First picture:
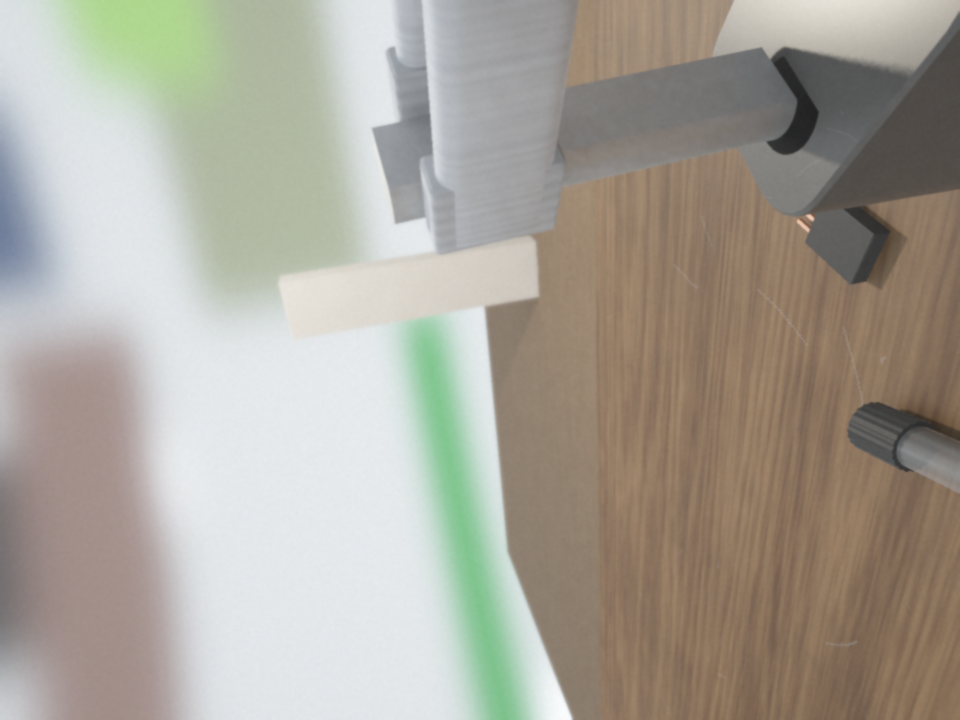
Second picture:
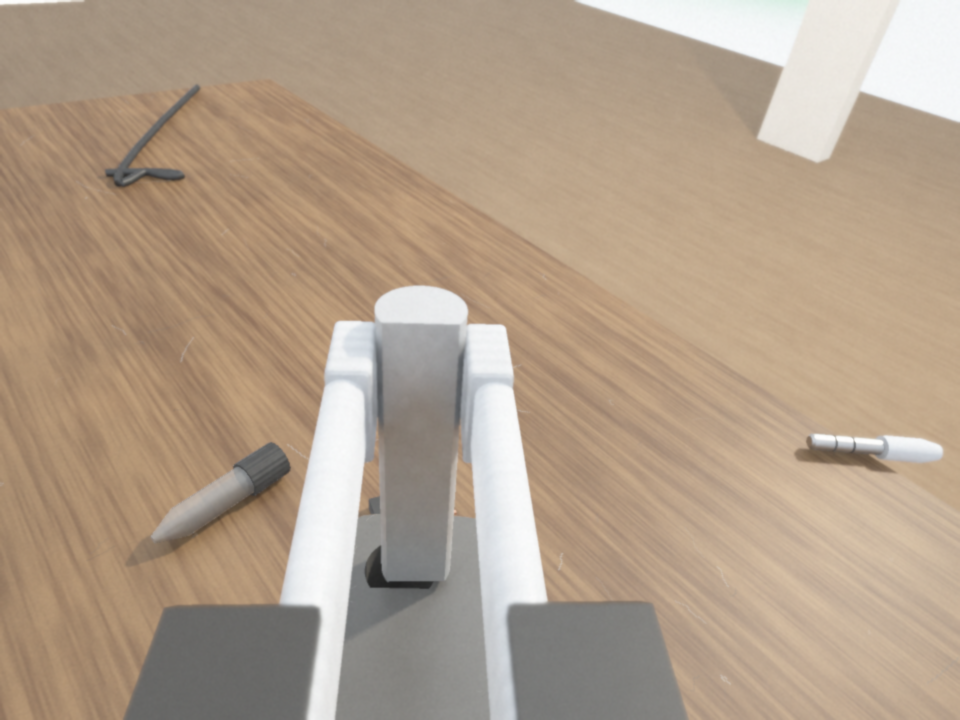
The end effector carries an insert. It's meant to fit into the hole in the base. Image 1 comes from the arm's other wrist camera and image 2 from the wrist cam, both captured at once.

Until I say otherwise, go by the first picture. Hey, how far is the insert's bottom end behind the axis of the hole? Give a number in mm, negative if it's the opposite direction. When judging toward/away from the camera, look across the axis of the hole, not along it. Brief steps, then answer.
The first picture: tip at (768, 93), hole at (787, 105)
The second picture: tip at (416, 564), hole at (400, 569)
Let g be the gap along the axis, d the offset away from the first picture's camera, and s the offset downward in the first picture
s ≈ -2.4 mm
In the first picture it looks 3.0 mm out along the axis: 0.81 g + 0.58 d + 0.01 s = 3.0
In the second picture it looks 3.6 mm across the axis (right is positive): 0.67 d - 0.74 s = 3.6
Solving: g = 1.8 mm, d = 2.7 mm
Answer: 2.7
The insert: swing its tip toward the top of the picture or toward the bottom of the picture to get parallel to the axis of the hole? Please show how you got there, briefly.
Tip at (768, 93)
50 mm back along its center line: (497, 152)
If it were straight, that would be at (495, 130)
The difference has a component of 21.4 px toward the bottom of the picture
At about 6.27 px/mm, that's 21.4 / 6.27 = 3.4 mm
Its rear end leans asin(3.4 / 50) = 4° that way, so its tip points toward the top of the picture
Answer: down
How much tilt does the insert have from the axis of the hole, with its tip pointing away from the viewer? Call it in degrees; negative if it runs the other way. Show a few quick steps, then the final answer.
Tip at (768, 93)
50 mm back along its center line: (497, 152)
If it were straight, that would be at (495, 130)
The difference has a component of 1.0 px away from the viewer
At about 1.4 px/mm, that's 1.0 / 1.4 = 0.7 mm
Its rear end leans asin(0.7 / 50) = 1° that way, so its tip points toward the viewer
Answer: -1
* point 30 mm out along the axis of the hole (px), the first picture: (626, 128)
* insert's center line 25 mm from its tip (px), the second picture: (417, 489)
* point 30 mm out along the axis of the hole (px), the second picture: (406, 485)
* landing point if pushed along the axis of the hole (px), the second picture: (415, 569)
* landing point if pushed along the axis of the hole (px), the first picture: (777, 92)
